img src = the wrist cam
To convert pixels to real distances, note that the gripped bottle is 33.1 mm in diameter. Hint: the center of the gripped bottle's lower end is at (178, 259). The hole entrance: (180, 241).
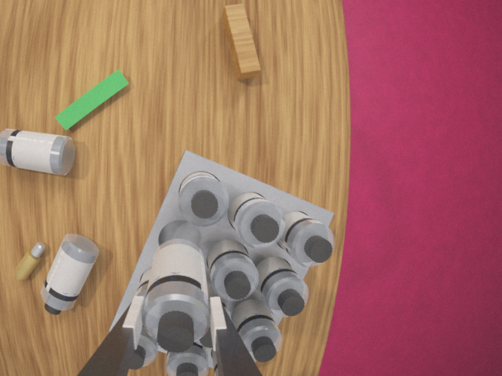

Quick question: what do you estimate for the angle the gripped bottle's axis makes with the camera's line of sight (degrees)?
28°
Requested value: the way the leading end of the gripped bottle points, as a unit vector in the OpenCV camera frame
[-0.01, -0.15, 0.99]
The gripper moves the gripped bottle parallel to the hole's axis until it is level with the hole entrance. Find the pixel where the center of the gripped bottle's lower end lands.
(180, 241)
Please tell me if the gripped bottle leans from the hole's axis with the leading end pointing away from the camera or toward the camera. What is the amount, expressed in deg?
toward, 9°
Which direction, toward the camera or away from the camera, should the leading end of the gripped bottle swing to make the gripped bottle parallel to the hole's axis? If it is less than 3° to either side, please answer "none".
away
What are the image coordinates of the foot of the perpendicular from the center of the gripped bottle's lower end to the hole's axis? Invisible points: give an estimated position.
(178, 259)
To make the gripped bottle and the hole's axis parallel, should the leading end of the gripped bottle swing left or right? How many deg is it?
right, 1°
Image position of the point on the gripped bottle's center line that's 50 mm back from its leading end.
(176, 303)
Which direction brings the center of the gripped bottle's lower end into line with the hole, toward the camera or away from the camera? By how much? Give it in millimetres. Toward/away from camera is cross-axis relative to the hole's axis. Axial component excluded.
0 mm
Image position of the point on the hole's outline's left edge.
(158, 238)
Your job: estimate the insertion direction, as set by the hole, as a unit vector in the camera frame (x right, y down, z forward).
[0.00, 0.00, 1.00]
